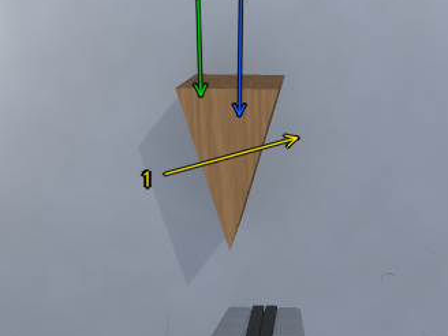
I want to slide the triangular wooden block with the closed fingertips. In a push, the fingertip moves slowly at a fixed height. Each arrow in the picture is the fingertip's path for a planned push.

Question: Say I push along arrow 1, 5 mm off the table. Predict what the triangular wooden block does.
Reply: It slides, and turns counterclockwise by about 70° (seen from above).
